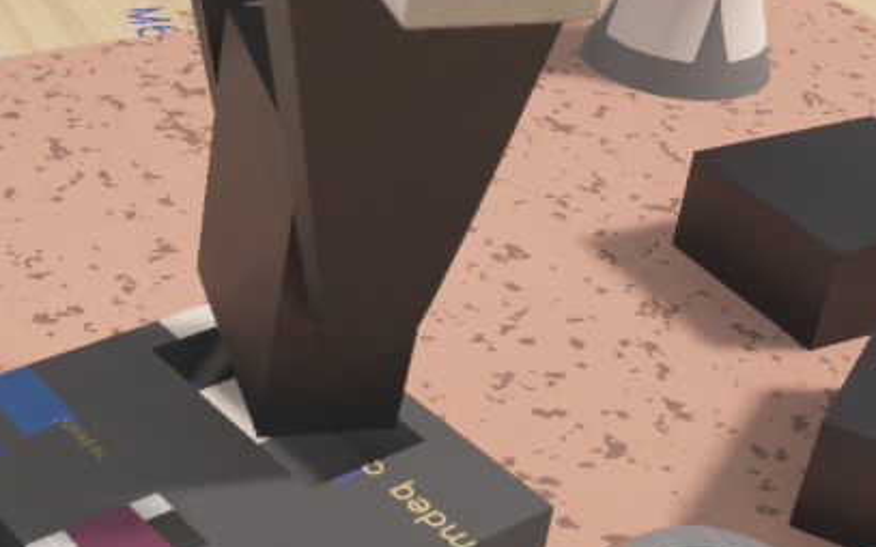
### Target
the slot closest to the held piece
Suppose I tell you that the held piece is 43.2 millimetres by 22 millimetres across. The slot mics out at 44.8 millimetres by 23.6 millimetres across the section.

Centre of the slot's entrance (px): [284, 393]
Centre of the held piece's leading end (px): [291, 345]
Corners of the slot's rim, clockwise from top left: [150, 348], [261, 310], [426, 440], [310, 489]
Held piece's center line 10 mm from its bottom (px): [299, 295]
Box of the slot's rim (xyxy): [150, 310, 426, 489]
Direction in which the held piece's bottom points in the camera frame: [-0.11, 0.76, 0.65]
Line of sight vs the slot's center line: 55 deg
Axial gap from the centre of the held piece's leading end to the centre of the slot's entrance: 10.9 mm

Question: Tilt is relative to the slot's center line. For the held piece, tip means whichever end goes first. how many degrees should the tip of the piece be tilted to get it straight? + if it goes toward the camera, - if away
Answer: +4°

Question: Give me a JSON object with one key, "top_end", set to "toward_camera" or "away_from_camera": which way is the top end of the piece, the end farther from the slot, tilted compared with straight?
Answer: {"top_end": "toward_camera"}

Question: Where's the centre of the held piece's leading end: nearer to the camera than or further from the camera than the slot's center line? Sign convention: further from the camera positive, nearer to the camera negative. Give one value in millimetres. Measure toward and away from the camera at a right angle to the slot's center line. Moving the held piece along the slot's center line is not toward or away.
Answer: -1.8

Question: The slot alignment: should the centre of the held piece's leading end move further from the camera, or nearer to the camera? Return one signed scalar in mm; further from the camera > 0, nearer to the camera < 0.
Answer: 1.8

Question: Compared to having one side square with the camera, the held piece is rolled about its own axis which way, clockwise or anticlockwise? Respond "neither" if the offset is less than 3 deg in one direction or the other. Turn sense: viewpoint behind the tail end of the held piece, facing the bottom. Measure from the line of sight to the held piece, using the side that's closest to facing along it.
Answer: Anticlockwise

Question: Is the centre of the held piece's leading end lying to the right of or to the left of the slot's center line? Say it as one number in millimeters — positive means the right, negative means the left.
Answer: 0.5

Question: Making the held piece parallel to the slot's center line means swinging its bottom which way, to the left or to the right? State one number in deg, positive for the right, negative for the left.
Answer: 3

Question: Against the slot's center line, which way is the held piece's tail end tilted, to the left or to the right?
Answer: Right

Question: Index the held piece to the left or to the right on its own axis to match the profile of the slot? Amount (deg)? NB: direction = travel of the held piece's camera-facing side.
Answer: 22 deg right

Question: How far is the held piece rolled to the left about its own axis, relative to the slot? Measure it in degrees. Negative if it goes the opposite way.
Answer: 22
